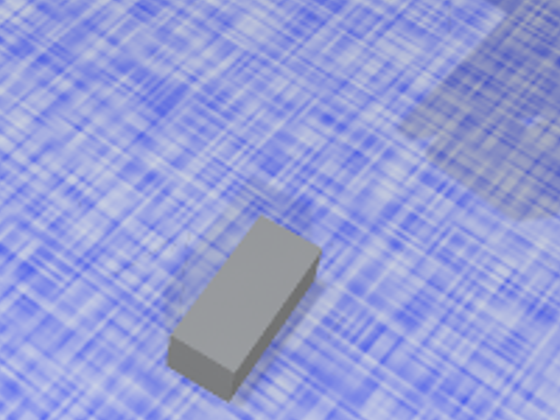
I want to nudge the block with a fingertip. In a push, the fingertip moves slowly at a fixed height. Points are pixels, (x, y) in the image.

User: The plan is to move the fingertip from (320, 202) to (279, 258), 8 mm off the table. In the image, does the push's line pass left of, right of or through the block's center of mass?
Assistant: Through it

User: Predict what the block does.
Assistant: It slides along with almost no turn.
